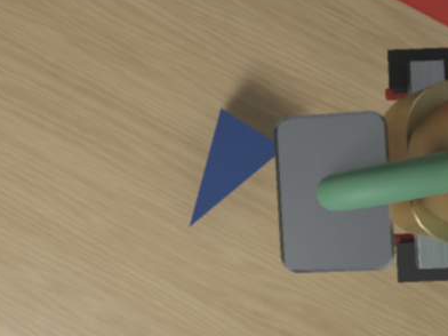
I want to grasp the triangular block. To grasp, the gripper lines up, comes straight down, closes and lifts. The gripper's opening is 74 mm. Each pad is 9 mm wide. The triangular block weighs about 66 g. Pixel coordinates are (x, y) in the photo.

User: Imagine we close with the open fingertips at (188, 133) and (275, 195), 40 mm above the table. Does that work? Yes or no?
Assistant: No
